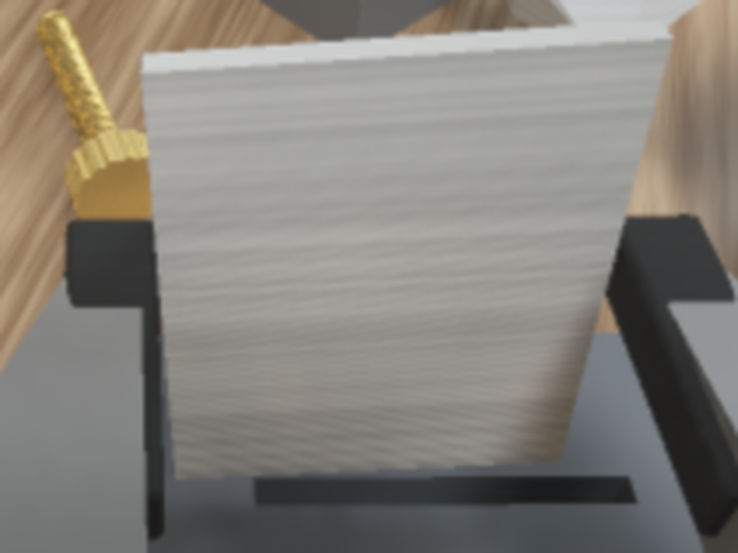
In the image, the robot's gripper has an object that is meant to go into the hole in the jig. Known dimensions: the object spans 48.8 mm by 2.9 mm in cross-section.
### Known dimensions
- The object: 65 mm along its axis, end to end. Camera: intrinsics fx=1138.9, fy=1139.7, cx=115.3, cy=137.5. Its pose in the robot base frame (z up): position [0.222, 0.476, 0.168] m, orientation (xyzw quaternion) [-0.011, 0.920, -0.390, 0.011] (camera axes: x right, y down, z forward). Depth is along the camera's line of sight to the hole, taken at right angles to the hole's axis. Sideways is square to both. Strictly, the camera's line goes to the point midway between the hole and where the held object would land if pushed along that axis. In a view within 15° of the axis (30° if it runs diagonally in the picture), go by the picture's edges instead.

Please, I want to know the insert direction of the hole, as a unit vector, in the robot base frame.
[0.00, 0.00, -1.00]
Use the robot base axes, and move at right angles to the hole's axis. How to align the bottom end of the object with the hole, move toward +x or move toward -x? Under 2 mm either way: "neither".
-x
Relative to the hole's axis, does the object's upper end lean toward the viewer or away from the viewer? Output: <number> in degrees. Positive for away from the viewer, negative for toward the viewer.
3
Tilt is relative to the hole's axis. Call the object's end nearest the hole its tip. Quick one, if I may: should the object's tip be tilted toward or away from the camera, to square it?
Away
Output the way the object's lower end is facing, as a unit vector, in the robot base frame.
[-0.07, 0.09, -0.99]
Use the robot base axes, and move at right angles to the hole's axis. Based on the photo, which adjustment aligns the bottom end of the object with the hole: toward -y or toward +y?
+y
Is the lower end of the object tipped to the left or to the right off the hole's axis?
right
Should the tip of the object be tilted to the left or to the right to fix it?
The tip should be tilted to the left.
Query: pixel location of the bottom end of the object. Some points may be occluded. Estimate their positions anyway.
(363, 461)
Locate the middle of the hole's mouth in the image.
(443, 490)
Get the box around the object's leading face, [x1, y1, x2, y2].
[174, 443, 559, 479]
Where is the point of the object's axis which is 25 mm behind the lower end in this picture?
(375, 331)
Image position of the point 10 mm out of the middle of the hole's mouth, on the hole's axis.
(458, 450)
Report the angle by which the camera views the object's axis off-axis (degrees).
36°
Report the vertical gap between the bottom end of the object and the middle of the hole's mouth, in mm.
5.5 mm
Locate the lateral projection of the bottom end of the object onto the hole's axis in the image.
(451, 469)
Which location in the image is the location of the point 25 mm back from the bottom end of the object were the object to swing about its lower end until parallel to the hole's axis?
(394, 347)
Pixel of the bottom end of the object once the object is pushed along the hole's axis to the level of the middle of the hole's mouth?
(358, 483)
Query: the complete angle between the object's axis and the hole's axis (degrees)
7°
